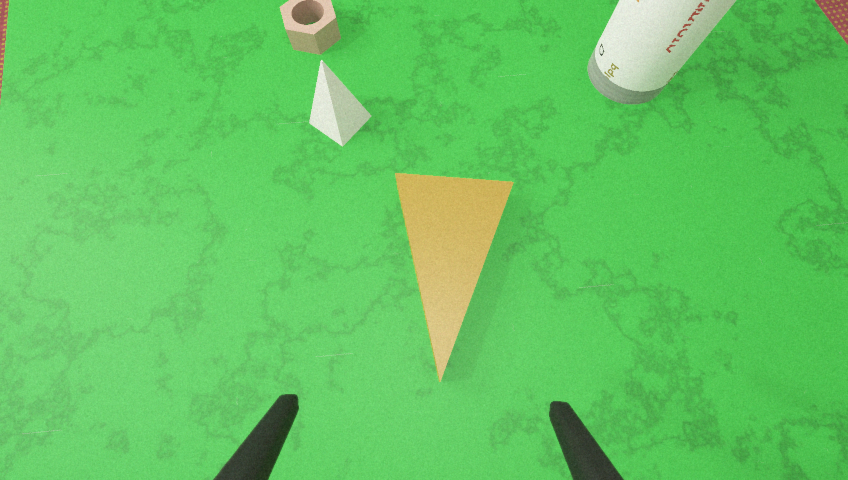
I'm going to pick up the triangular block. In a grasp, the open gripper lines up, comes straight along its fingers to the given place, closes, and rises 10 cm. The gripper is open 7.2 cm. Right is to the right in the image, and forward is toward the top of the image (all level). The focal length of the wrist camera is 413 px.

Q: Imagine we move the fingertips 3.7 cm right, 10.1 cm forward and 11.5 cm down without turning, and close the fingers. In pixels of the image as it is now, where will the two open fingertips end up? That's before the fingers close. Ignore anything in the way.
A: [426, 221] and [541, 223]

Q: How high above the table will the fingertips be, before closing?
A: 1.7 cm

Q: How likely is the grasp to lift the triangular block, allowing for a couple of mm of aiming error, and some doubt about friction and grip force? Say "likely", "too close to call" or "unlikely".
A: unlikely

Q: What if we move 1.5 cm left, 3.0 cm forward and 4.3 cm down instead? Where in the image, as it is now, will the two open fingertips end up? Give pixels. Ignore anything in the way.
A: [299, 319] and [476, 324]

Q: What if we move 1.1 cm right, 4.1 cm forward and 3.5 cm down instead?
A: [360, 287] and [541, 292]
